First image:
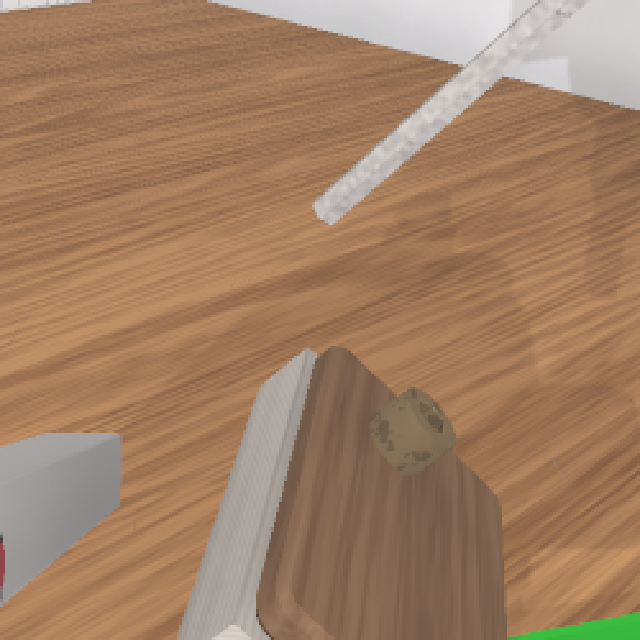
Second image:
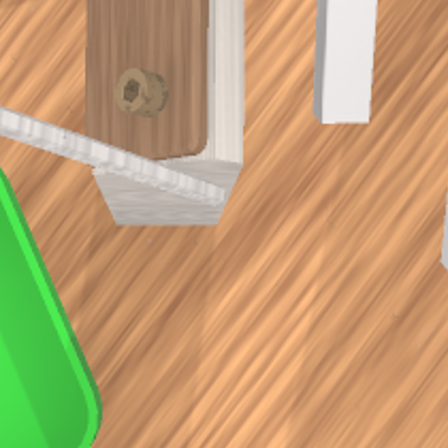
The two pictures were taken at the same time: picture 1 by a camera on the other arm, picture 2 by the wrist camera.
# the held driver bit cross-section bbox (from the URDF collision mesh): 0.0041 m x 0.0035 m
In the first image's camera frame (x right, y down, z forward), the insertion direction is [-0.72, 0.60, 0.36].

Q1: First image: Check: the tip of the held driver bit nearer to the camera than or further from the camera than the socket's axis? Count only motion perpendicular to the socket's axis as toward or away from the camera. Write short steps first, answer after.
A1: The first image: tip at (322, 213), socket at (432, 417)
The second image: tip at (217, 195), socket at (131, 90)
Let g be the gap along the axis, d the offset away from the first image's camera, and s the offset downward in the first image
s ≈ -27.3 mm
In the first image it looks 4.5 mm out along the axis: 0.94 g + 0.35 d + 0.04 s = 4.5
In the second image it looks 14.2 mm across the axis (down is positive): 1.0 d + 0.03 s = 14.2
Solving: g = 0.4 mm, d = 15.0 mm
Answer: Further

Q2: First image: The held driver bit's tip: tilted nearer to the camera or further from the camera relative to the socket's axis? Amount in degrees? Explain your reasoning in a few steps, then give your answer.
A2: If it were straight, the held driver bit would be seen about 72° from end-on
It's seen about 65° from end-on
Its rear end leans 72 - 65 = 7° nearer to the camera, so its tip points further from the camera
Answer: Further, 7°

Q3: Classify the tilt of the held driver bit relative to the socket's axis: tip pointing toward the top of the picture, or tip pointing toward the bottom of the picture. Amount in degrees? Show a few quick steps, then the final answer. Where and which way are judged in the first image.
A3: Tip at (322, 213)
30 mm back along its center line: (499, 56)
If it were straight, that would be at (504, 53)
The difference has a component of 1.9 px toward the bottom of the picture
At about 8.58 px/mm, that's 1.9 / 8.58 = 0.2 mm
Its rear end leans asin(0.2 / 30) = 0° that way
Answer: 0°

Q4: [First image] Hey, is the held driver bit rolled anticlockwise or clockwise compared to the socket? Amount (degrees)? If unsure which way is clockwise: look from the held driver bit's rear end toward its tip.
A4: Clockwise, 3°
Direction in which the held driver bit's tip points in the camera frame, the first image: [-0.68, 0.56, 0.46]
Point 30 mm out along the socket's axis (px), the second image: (7, 60)
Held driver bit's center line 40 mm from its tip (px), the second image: (49, 137)
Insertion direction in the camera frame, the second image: [0.69, 0.06, 0.72]
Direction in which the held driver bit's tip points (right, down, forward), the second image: [0.67, 0.18, 0.72]
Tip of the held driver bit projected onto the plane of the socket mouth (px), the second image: (218, 195)
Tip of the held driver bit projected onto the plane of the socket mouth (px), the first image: (320, 215)

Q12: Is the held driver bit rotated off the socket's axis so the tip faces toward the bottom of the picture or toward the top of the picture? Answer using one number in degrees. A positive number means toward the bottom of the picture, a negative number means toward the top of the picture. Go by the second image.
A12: 7

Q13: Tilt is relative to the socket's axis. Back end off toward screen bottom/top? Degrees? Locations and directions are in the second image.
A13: Toward screen top, 7°
